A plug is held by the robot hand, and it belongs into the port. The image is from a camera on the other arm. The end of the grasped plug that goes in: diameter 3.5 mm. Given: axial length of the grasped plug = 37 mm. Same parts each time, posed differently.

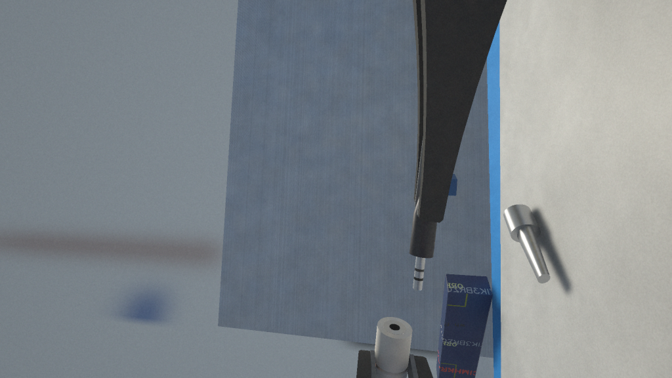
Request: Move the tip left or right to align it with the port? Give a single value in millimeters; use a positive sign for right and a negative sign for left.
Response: -7
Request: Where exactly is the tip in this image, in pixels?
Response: [417, 289]
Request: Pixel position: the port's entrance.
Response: [394, 327]
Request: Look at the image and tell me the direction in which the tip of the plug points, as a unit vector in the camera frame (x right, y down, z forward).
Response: [-0.09, 0.99, 0.06]

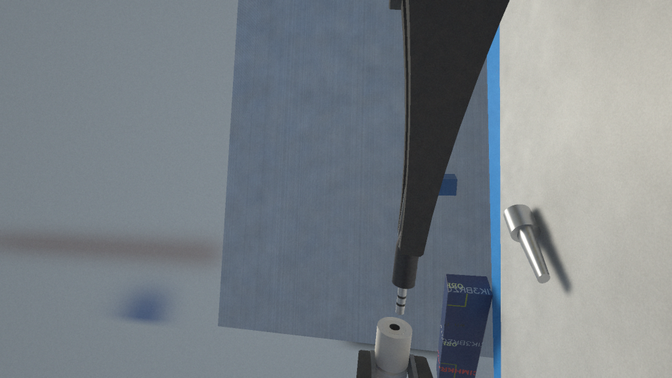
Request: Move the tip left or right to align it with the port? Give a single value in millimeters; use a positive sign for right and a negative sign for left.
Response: -1
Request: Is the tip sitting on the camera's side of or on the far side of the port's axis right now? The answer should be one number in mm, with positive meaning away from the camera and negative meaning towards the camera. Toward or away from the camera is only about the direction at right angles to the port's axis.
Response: +3
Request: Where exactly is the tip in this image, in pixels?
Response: [399, 313]
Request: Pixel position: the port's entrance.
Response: [394, 327]
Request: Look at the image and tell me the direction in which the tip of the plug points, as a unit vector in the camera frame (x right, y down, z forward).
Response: [-0.05, 0.97, 0.24]

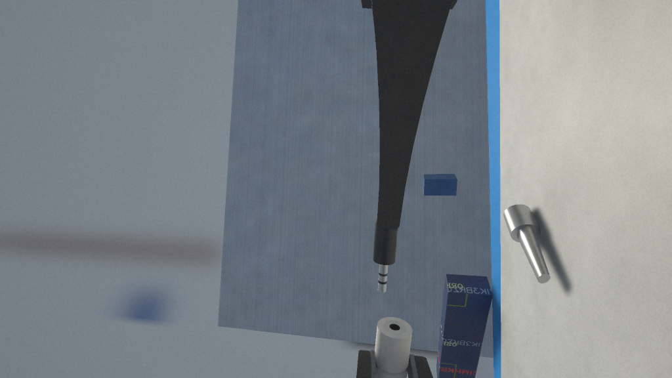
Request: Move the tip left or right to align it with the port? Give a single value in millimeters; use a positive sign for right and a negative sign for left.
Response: +7
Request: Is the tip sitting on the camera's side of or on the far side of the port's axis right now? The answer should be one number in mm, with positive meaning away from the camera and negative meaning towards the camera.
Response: +6
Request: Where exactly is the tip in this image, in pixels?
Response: [381, 291]
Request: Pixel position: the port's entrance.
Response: [394, 327]
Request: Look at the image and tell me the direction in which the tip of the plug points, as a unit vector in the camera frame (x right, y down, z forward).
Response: [-0.03, 0.98, 0.20]

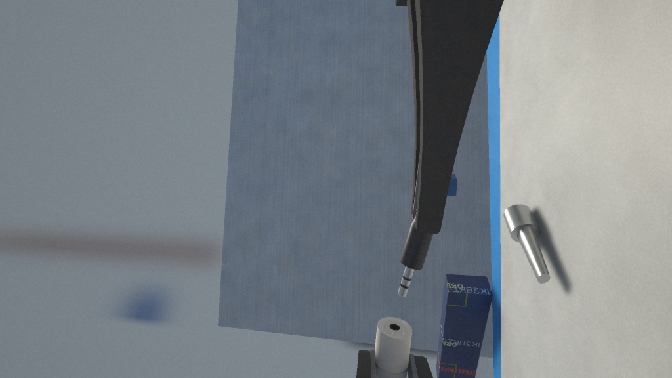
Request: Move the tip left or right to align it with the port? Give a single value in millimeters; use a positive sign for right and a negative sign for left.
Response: -1
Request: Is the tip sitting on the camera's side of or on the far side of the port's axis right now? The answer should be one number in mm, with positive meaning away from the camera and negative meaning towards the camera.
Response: +4
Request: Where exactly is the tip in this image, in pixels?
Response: [401, 295]
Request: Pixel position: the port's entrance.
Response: [394, 327]
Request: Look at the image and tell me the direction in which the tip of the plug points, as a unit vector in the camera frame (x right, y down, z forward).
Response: [-0.23, 0.95, 0.19]

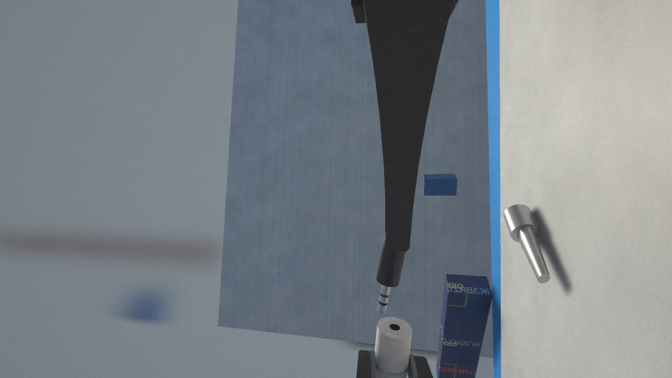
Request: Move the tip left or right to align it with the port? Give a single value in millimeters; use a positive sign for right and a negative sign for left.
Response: +6
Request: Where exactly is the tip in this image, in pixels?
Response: [381, 312]
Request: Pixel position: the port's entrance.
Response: [394, 327]
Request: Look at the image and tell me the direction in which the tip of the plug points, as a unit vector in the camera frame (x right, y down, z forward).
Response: [-0.15, 0.97, 0.21]

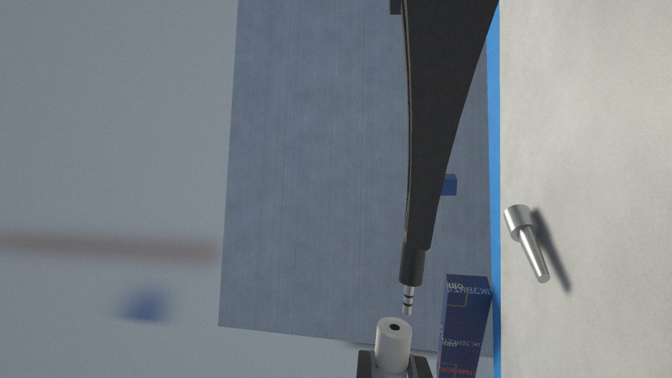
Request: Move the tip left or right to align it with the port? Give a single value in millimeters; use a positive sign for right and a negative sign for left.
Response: -4
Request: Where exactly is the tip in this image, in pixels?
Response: [406, 313]
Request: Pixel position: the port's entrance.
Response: [394, 327]
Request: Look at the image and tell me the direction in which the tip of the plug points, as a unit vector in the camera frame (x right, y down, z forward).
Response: [-0.06, 0.98, 0.17]

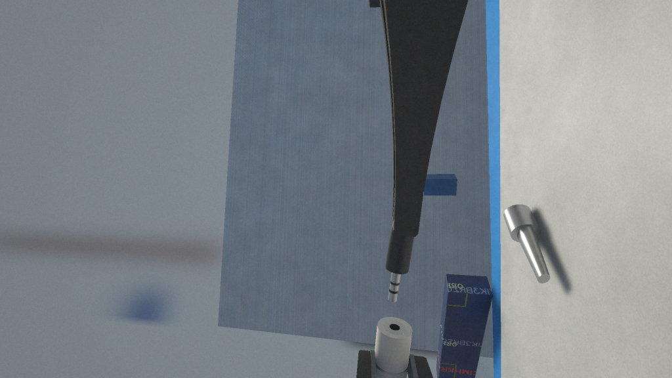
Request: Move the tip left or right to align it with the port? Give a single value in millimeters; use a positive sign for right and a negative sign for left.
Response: +2
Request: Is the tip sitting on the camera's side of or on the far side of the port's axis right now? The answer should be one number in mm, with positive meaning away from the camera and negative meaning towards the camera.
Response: 0
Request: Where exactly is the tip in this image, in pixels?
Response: [392, 300]
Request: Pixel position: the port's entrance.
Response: [394, 327]
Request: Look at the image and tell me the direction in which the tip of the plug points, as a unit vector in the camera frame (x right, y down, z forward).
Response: [-0.10, 0.97, 0.20]

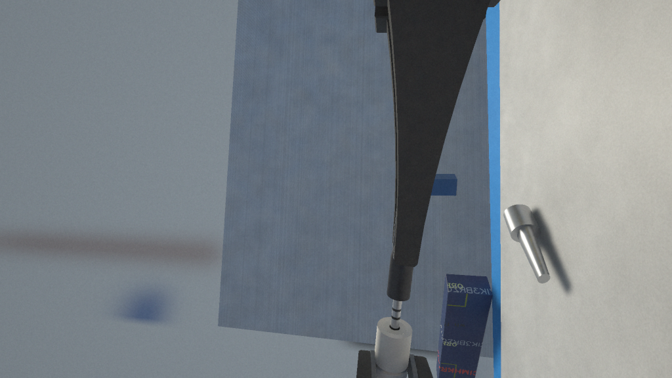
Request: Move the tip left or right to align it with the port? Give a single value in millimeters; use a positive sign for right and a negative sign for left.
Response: 0
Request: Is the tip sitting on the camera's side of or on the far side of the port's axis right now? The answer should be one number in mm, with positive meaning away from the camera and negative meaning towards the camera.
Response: 0
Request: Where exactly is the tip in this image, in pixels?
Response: [394, 326]
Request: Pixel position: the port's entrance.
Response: [394, 327]
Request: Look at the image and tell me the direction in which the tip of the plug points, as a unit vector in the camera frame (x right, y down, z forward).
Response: [-0.07, 0.98, 0.18]
